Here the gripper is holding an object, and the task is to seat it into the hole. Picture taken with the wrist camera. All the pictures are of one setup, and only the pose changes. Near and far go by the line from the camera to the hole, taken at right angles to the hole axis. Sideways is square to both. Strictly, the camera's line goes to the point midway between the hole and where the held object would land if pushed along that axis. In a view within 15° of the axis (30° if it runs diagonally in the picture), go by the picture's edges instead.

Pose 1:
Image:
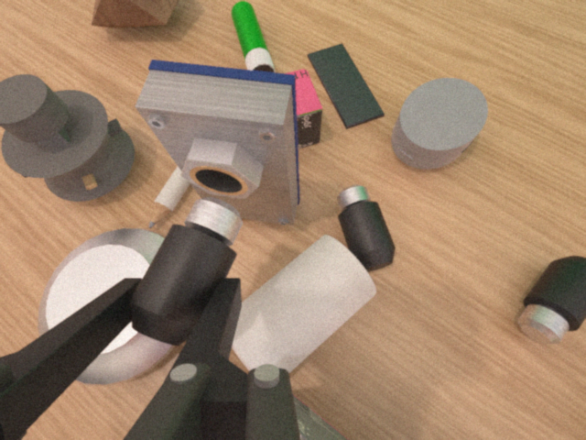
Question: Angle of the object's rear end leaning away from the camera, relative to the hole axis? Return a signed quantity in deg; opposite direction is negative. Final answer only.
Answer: +4

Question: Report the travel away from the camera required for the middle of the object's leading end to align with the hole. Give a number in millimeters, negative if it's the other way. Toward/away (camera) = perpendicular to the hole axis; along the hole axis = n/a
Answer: +8
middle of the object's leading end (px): x=222, y=206

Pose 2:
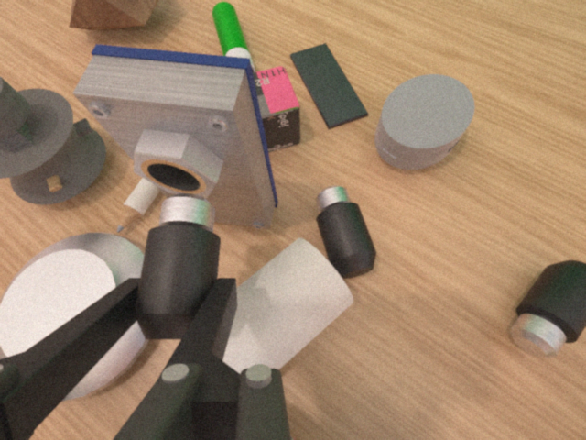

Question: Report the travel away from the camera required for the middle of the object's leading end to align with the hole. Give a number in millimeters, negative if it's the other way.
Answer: 0
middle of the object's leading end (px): x=190, y=200

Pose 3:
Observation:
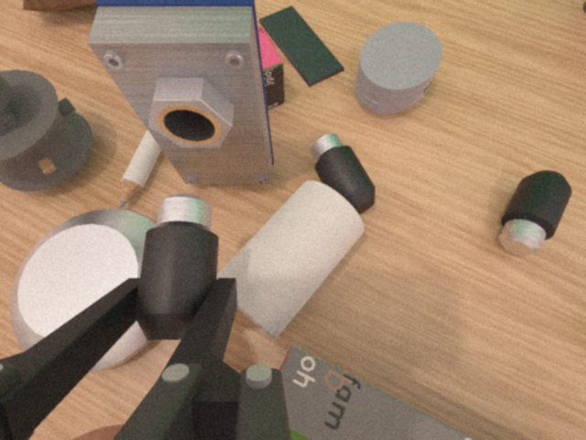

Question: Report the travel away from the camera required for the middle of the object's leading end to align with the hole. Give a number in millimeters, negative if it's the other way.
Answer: -5
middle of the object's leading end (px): x=186, y=200

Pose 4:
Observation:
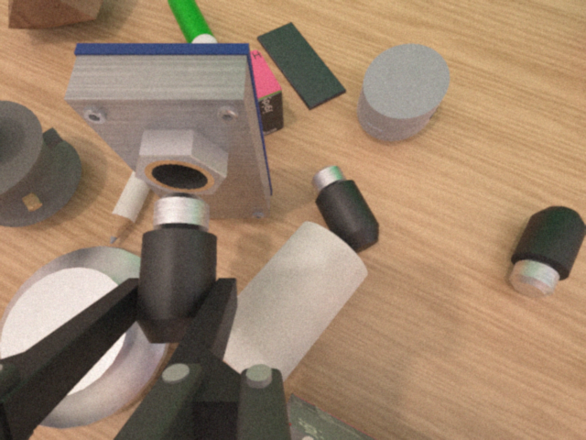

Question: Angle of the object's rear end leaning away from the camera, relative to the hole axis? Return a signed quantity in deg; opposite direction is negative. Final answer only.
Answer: +4

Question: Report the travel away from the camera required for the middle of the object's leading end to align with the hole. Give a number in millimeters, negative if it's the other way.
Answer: -4
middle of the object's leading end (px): x=182, y=198

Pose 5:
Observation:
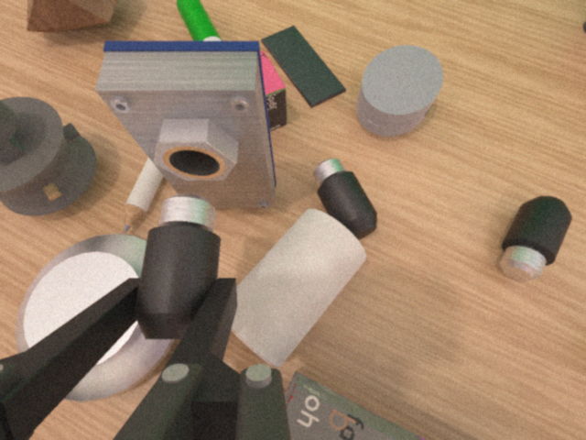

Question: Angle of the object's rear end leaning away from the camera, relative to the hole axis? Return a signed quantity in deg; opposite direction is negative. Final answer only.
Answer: 0

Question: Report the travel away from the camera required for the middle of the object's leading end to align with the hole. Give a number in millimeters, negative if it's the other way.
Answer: 0
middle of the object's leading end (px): x=190, y=201

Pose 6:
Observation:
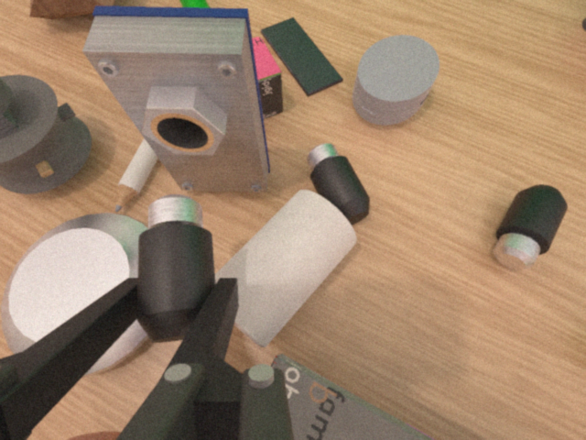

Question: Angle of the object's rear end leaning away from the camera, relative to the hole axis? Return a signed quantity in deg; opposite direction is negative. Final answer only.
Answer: -4

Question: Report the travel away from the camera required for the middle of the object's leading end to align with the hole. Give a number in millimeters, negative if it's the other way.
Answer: -5
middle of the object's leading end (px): x=175, y=202

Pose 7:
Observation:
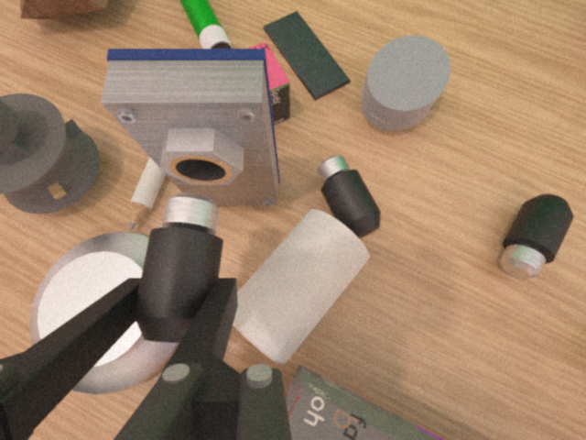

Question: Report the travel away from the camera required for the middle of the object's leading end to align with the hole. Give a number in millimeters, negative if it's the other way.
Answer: +4
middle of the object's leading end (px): x=194, y=199

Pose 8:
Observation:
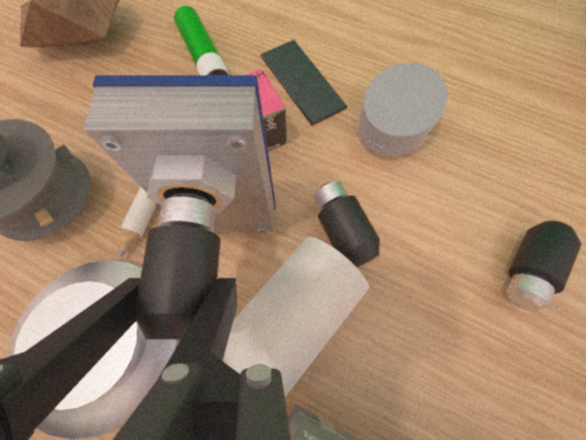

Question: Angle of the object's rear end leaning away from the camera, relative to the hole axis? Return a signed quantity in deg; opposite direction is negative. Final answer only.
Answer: 0

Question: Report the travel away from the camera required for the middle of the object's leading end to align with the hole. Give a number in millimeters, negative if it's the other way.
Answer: 0
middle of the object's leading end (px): x=190, y=200
